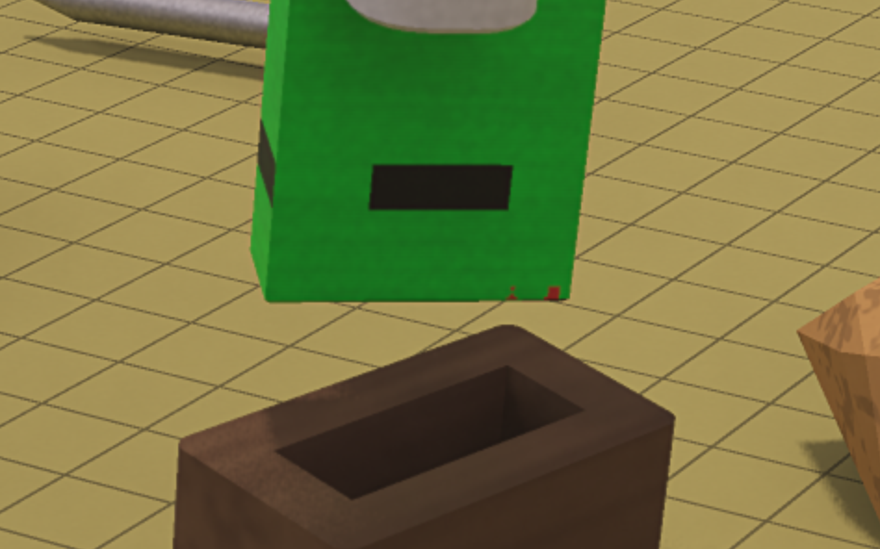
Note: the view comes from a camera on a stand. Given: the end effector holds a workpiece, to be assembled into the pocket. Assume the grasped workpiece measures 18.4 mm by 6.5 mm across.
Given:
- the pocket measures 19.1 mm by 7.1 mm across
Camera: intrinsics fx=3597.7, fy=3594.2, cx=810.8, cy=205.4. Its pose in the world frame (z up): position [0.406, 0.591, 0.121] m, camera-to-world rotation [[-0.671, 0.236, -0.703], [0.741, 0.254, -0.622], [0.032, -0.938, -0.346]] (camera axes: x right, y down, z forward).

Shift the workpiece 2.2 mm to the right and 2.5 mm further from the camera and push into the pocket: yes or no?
No. That move goes the wrong way. Twist the workpiece 32° anticlockwise, as seen from its tail end. Shift the workpiece 2.2 mm to the right and 2.5 mm nearer to the camera. Then guide it straight in.
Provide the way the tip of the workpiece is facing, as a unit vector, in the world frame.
[0.01, -0.14, -0.99]
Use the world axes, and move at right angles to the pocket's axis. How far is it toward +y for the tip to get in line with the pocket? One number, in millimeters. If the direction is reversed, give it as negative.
3.3
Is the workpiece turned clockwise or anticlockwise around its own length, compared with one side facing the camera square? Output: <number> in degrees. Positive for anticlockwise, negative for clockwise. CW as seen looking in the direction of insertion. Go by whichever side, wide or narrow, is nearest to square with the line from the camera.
13
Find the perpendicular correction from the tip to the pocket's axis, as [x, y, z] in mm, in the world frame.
[0.2, 3.3, -0.4]
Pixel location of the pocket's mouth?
x=432, y=430
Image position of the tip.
x=409, y=279
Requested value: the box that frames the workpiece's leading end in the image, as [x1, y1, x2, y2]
[249, 255, 568, 305]
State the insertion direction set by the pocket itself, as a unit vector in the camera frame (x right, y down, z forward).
[-0.12, 0.90, 0.42]
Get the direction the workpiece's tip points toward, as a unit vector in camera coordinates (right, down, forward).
[-0.14, 0.89, 0.43]
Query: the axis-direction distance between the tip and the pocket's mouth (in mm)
8.8 mm
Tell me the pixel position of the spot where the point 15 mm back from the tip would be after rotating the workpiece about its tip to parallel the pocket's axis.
x=428, y=52
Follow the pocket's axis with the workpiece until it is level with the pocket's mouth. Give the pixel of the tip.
x=398, y=407
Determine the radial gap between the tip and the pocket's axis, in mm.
3.4 mm
